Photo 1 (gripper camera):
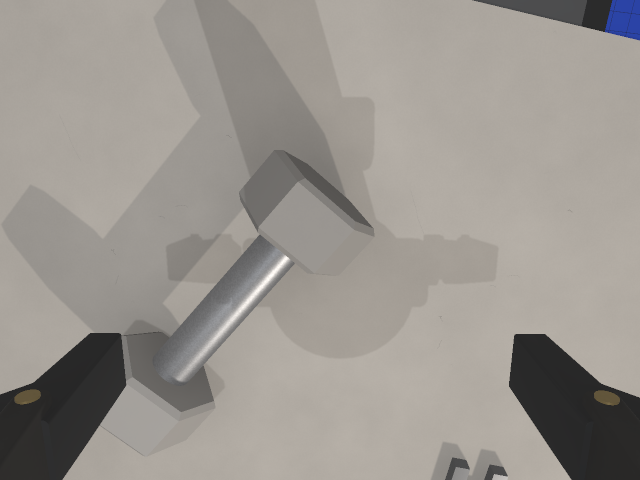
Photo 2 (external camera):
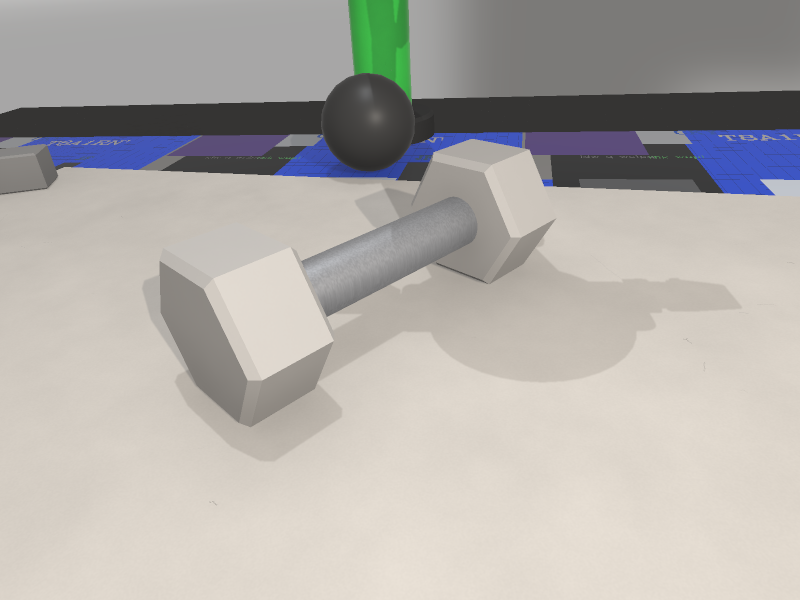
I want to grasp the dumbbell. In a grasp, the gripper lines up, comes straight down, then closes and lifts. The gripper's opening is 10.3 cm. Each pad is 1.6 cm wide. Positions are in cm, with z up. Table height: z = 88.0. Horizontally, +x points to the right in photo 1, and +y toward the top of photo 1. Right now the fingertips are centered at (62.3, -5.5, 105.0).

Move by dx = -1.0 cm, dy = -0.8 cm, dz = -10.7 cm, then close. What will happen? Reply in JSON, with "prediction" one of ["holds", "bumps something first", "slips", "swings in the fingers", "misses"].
{"prediction": "misses"}

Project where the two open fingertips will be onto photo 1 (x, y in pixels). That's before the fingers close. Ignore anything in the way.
(186, 264) and (408, 264)

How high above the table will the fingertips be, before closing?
6.3 cm
